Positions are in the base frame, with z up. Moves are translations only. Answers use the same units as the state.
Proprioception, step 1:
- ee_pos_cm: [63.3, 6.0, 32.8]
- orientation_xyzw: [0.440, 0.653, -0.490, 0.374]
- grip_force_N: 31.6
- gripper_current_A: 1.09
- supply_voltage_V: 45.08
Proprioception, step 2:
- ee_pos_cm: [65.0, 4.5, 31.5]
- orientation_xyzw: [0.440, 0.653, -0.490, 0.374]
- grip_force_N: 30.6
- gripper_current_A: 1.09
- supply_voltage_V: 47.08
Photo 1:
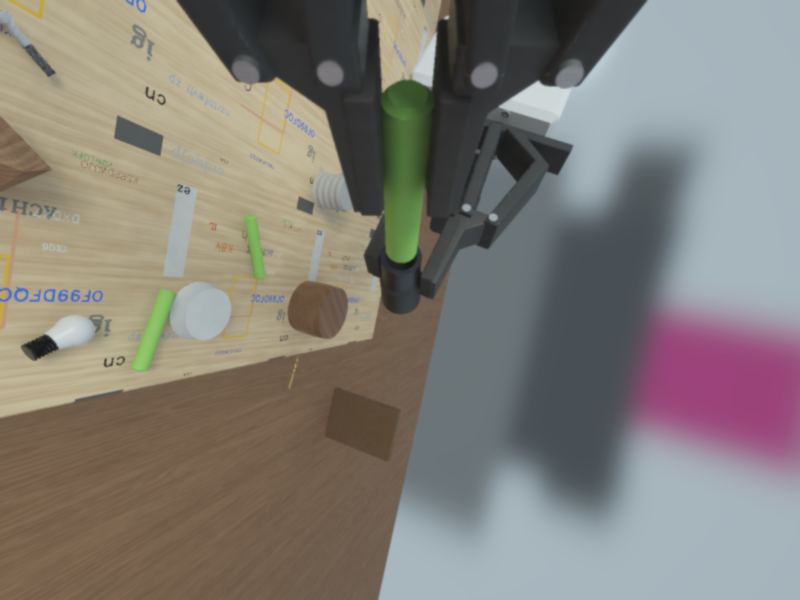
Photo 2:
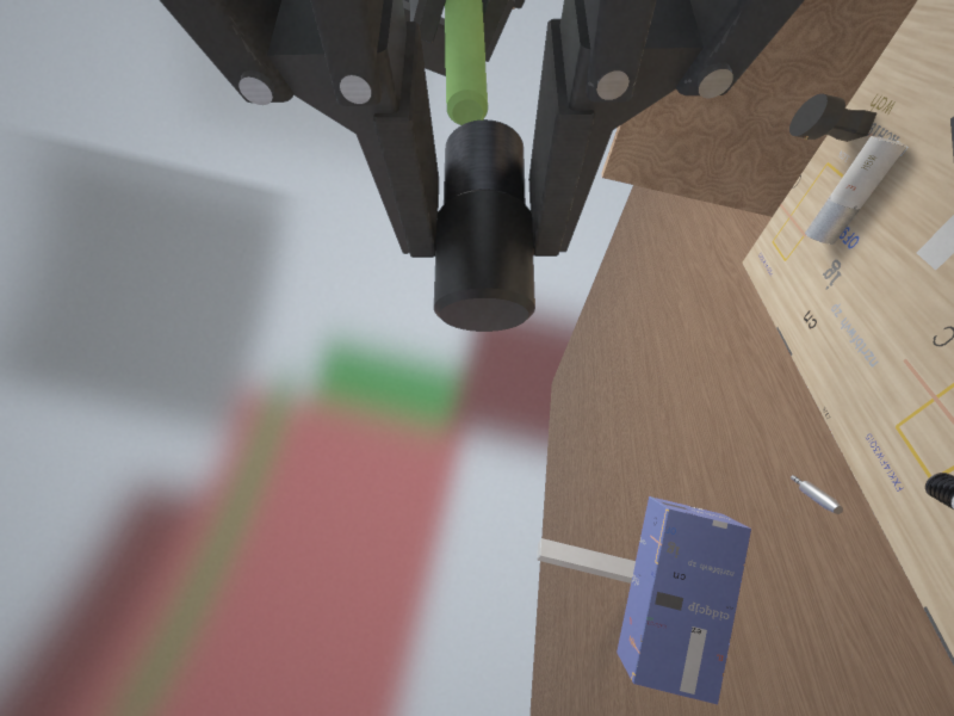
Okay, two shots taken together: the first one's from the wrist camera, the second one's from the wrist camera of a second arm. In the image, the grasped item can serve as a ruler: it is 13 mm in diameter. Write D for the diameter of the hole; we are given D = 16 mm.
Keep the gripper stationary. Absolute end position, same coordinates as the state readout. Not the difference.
[65.0, 4.5, 31.5]
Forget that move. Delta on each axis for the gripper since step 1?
[1.7, -1.5, -1.3]
